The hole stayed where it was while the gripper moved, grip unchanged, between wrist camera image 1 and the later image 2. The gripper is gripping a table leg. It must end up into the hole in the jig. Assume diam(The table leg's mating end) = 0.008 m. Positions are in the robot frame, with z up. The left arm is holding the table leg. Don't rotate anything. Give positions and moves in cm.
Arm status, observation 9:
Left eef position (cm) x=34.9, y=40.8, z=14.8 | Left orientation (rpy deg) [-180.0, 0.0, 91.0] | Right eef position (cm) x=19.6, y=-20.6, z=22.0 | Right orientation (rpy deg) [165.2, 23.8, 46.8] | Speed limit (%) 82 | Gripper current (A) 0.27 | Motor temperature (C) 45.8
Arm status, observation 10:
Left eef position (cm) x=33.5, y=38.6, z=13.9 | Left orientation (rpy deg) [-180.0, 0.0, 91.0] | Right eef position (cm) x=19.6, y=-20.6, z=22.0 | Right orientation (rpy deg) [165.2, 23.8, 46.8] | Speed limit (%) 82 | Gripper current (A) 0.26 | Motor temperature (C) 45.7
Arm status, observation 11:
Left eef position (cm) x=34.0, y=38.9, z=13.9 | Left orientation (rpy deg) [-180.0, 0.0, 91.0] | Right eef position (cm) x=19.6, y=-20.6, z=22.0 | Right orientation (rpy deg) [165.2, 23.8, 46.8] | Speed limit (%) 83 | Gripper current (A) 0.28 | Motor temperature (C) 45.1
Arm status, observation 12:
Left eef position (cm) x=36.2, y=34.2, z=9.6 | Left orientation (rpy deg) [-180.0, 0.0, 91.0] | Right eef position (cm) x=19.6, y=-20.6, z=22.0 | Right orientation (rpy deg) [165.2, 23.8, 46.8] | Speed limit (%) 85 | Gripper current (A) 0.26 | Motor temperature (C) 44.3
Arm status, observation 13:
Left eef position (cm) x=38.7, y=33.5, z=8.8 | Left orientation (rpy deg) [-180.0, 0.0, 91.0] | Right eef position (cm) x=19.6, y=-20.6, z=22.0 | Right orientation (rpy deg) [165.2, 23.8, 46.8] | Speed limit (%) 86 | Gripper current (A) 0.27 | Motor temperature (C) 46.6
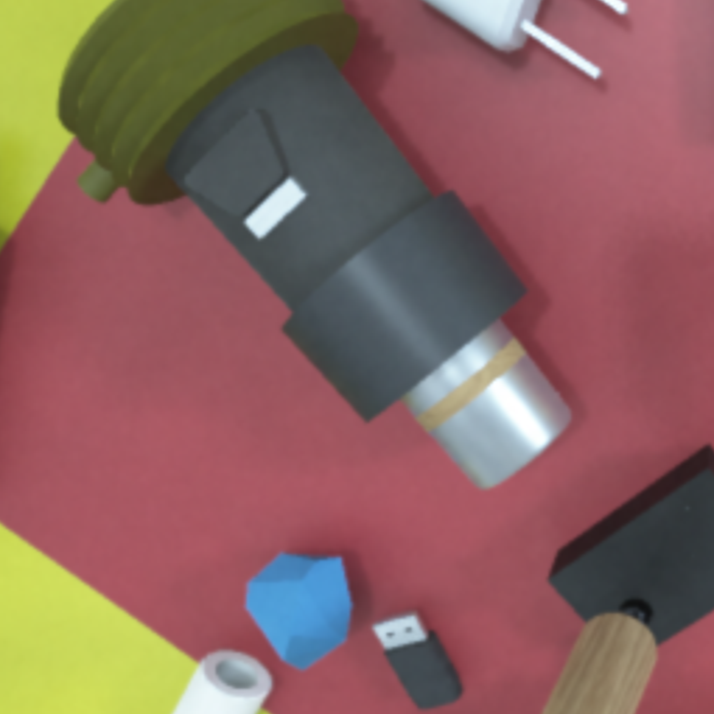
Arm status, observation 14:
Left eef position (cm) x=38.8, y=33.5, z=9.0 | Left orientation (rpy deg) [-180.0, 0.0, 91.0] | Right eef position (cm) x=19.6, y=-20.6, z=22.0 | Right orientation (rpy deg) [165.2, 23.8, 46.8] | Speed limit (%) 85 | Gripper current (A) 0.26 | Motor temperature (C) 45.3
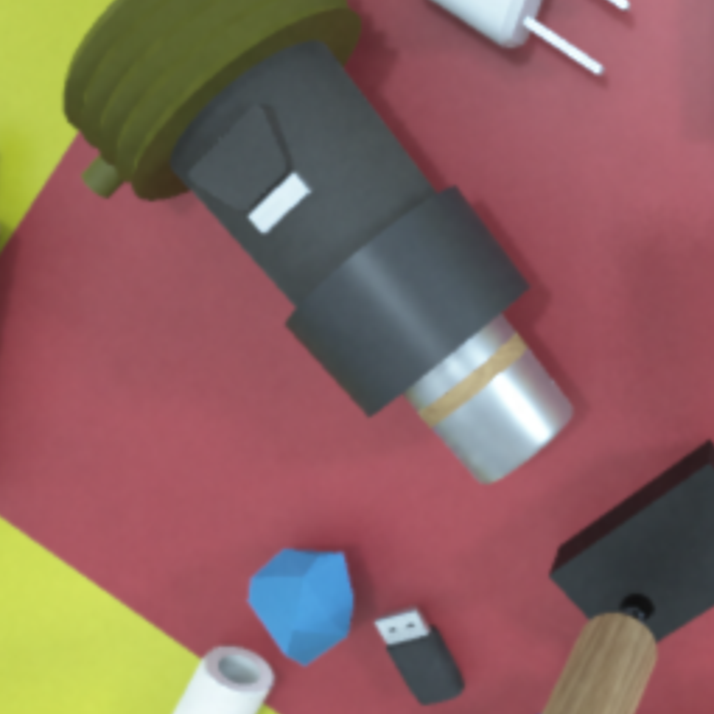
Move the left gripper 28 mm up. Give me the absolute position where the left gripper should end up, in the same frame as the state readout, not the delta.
x=38.8, y=33.5, z=11.8
